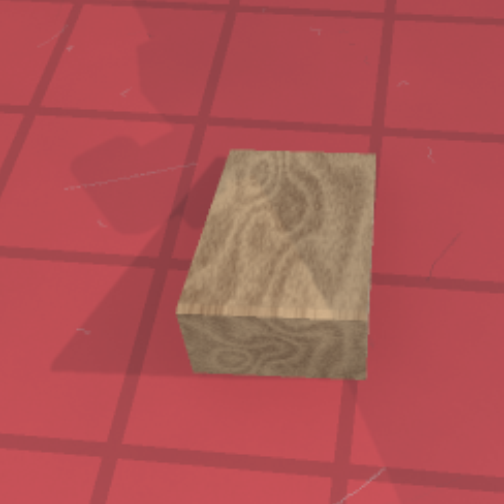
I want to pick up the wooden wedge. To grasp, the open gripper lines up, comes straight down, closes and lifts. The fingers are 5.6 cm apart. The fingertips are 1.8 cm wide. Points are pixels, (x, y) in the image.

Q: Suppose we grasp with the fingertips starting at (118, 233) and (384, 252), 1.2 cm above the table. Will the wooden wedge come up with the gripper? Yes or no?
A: Yes
